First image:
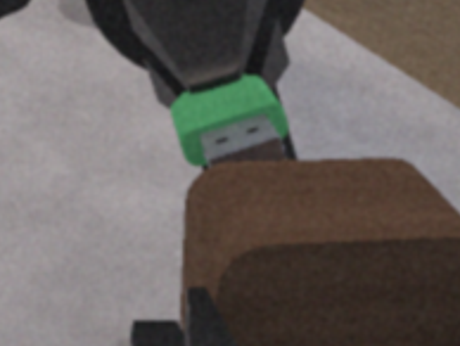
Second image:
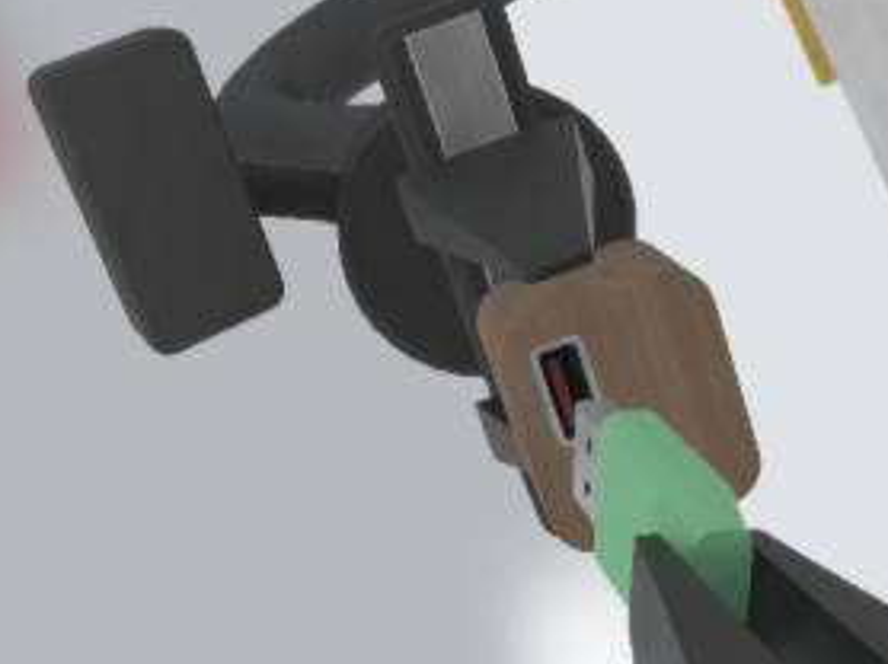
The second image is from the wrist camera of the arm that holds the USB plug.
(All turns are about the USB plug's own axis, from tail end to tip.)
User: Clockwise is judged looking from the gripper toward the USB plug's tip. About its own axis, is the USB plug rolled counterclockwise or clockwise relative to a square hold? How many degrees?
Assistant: 0 deg

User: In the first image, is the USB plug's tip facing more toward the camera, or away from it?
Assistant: toward
